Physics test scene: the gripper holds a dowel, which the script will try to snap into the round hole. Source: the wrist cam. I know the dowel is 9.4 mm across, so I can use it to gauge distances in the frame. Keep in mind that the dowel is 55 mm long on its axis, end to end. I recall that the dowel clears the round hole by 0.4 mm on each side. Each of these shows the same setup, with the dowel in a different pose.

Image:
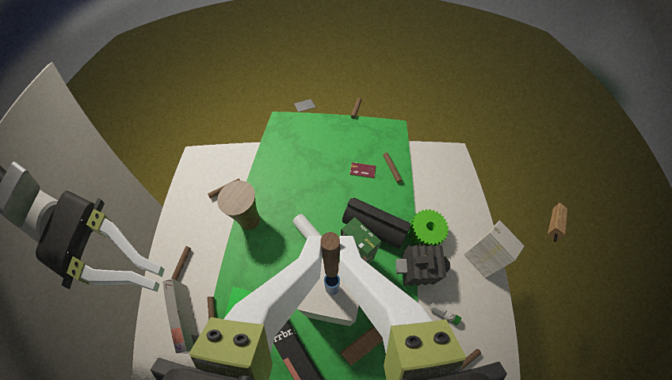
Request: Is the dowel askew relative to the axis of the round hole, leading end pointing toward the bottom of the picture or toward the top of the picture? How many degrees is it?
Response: 0°

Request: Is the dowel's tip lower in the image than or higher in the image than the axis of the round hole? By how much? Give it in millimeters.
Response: 0 mm

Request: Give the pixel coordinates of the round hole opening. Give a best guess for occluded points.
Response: (331, 280)

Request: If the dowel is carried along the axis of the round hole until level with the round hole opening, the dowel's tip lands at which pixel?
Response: (331, 280)

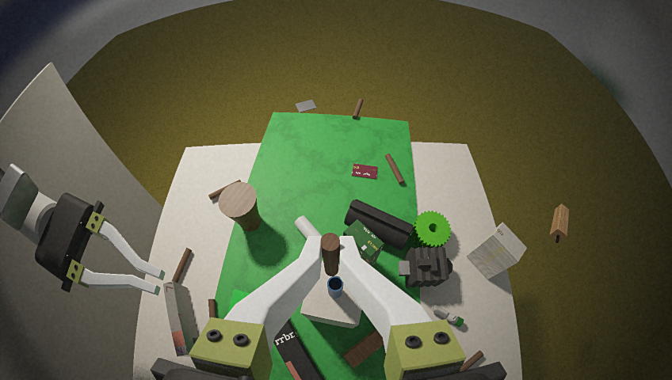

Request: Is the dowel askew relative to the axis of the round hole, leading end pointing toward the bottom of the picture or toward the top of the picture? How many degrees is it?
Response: up, 1°

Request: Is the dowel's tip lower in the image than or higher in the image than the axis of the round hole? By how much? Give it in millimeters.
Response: higher, 4 mm

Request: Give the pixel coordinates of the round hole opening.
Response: (335, 283)

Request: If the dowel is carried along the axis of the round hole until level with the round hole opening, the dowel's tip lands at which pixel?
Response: (332, 278)

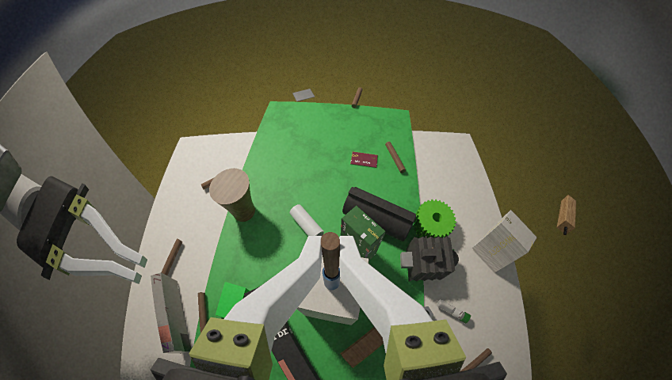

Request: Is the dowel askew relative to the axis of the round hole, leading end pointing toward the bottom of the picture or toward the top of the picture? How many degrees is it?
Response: 0°

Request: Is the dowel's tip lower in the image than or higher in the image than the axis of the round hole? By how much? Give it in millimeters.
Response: 0 mm

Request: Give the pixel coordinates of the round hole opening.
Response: (331, 272)

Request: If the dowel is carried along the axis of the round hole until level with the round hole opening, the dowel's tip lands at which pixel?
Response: (331, 271)

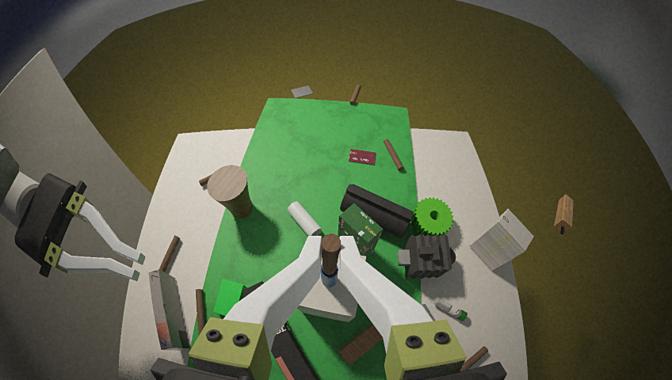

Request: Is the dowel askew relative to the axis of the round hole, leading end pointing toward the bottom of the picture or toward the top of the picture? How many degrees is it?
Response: up, 2°

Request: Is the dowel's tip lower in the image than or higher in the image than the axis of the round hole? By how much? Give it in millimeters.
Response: 0 mm

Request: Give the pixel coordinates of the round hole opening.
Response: (329, 269)

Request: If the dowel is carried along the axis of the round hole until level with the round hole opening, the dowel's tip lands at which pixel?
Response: (329, 269)

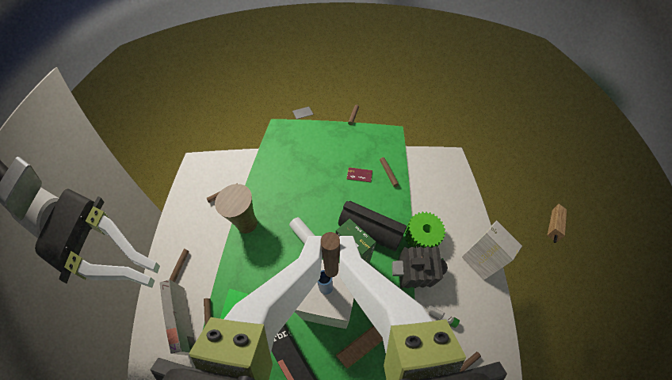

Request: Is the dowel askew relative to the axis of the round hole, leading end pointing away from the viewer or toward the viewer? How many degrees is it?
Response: away, 3°

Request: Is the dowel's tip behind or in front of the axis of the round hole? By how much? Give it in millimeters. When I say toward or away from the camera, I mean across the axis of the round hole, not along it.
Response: in front, 4 mm

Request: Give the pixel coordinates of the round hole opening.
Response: (324, 277)

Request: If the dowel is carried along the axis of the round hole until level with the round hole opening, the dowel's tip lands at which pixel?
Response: (332, 281)

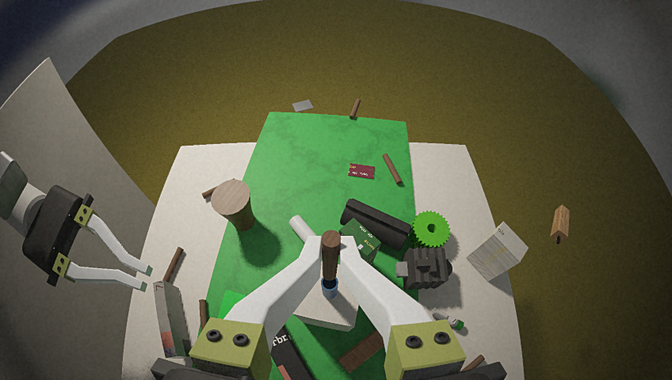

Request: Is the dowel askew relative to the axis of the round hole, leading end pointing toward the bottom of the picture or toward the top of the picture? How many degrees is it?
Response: down, 2°

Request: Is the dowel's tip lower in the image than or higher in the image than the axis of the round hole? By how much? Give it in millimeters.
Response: higher, 2 mm

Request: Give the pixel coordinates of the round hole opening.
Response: (329, 282)

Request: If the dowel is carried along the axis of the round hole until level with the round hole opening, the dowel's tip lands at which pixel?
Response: (329, 280)

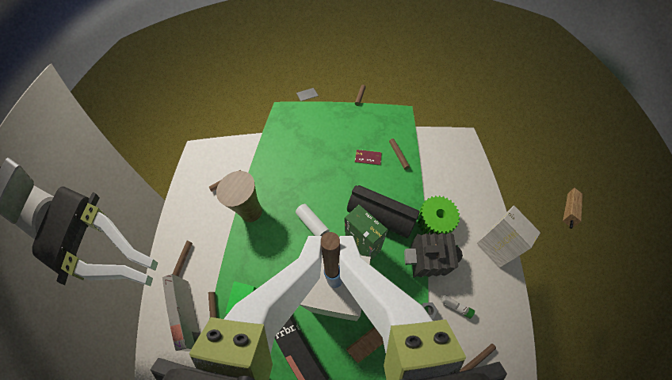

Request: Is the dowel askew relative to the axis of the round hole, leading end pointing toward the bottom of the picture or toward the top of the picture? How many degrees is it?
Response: down, 1°

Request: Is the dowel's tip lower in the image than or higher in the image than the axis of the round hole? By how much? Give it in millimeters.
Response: lower, 2 mm

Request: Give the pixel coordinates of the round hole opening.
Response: (332, 271)

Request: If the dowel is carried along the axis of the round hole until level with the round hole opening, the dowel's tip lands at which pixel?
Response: (332, 274)

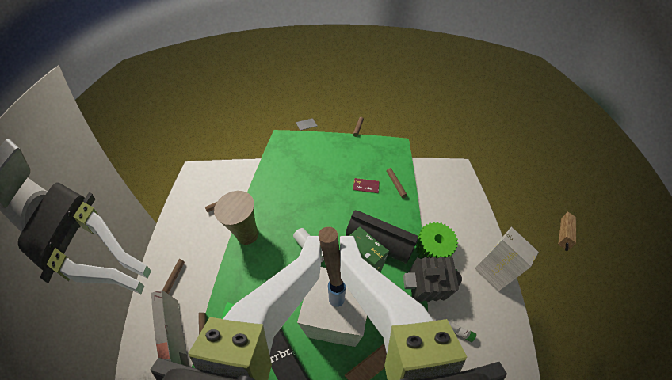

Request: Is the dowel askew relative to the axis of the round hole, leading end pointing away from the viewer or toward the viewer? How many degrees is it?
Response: toward, 2°

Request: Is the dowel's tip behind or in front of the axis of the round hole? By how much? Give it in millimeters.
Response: behind, 1 mm

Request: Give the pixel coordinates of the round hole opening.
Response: (337, 285)

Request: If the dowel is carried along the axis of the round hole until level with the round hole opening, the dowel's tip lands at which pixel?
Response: (336, 283)
